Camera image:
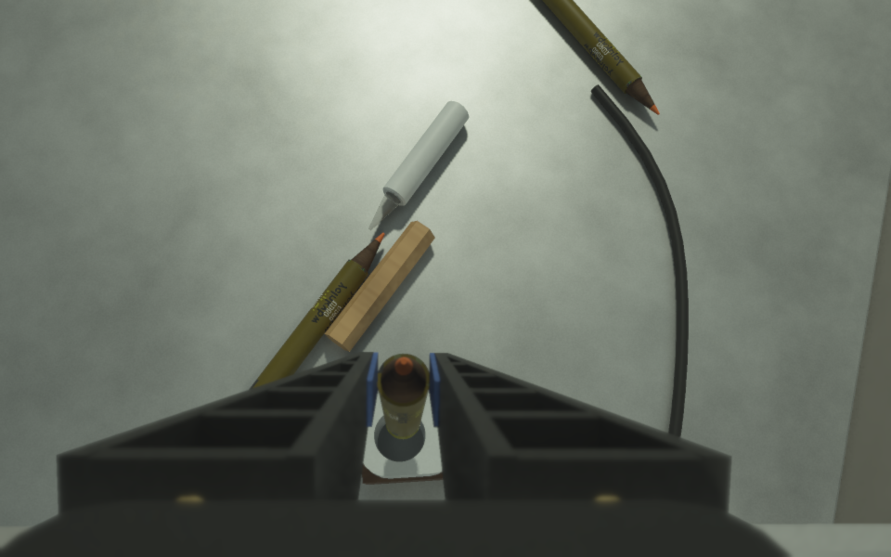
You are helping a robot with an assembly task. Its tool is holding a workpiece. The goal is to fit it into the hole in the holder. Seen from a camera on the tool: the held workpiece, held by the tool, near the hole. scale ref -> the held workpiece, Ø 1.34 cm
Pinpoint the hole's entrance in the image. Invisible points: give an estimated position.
[399, 435]
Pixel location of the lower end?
[402, 421]
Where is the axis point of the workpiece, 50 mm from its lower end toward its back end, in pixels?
[403, 404]
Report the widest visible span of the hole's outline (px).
53 px
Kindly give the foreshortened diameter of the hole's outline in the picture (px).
51 px
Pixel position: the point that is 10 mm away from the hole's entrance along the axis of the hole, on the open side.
[399, 432]
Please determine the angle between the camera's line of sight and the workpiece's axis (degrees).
6°
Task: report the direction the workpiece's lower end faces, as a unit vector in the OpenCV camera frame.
[-0.05, 0.31, 0.95]
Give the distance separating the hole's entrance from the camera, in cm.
27.6 cm
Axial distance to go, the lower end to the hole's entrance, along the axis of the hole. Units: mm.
Hard to tell when looking along the axis: probably 5 to 33 mm. A look from the side would settle it.
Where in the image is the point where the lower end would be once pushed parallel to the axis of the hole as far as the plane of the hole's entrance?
[403, 425]
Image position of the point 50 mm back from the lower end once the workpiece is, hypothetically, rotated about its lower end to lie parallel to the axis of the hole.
[401, 404]
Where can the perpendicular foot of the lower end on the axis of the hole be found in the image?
[399, 432]
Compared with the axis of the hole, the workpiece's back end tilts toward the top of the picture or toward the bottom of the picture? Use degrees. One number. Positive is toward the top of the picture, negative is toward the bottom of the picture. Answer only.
0
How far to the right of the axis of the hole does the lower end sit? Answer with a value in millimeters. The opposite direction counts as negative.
1
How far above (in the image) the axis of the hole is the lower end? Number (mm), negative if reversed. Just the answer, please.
4
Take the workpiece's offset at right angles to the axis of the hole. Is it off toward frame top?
Yes
